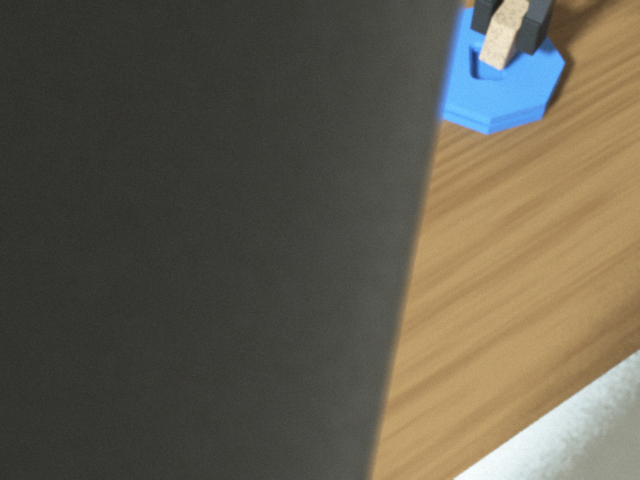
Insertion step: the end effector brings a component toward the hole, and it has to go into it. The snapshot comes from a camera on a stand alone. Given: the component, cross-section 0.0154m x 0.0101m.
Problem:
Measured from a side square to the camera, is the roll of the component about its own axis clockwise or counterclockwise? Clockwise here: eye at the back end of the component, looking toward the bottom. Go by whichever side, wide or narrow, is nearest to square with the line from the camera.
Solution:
Clockwise

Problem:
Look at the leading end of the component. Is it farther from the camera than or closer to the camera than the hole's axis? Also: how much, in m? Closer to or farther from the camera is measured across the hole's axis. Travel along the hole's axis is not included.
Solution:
Farther, 0.003 m

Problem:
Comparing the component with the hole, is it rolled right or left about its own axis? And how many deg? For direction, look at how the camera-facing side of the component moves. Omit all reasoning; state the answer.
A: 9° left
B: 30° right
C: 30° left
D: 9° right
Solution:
C

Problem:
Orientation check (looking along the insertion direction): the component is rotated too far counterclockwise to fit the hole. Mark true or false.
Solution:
False

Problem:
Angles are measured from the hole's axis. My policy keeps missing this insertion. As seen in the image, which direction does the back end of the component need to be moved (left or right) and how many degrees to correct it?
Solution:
Left, 5 degrees

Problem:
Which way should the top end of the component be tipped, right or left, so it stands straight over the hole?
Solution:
It should be tipped left.

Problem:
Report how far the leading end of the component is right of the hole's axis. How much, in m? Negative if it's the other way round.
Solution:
0.004

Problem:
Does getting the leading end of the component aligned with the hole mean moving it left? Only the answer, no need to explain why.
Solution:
Yes

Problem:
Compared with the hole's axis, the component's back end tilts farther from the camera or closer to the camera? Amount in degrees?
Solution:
Closer, 2°

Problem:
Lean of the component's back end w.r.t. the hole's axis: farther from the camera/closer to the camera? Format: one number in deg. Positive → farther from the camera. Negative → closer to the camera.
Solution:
-2

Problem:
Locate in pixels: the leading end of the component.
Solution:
(499, 51)

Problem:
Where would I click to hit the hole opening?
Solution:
(487, 61)

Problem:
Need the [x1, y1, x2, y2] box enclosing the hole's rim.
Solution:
[472, 44, 502, 78]

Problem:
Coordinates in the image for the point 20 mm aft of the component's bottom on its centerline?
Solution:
(512, 15)

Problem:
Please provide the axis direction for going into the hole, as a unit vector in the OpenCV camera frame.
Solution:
[-0.02, 0.56, 0.83]

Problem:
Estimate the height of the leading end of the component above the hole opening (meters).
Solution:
0.003 m

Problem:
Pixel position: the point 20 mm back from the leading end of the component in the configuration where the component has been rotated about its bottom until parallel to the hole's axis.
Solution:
(507, 12)

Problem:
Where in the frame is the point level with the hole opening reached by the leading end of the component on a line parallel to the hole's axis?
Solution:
(498, 57)

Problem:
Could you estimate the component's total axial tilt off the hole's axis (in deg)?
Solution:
5°
